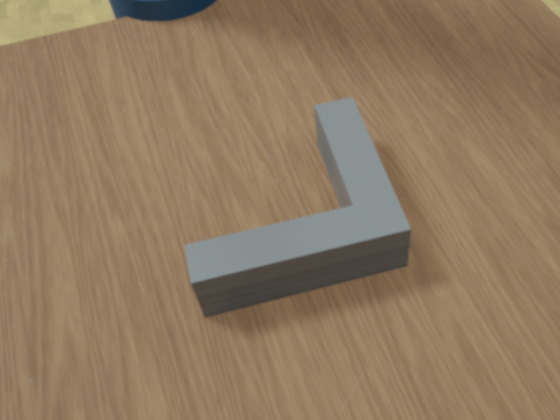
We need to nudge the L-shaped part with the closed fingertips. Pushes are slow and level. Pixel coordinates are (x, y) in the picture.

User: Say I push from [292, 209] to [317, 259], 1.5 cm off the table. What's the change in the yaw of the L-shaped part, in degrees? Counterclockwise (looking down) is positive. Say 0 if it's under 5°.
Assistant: 15
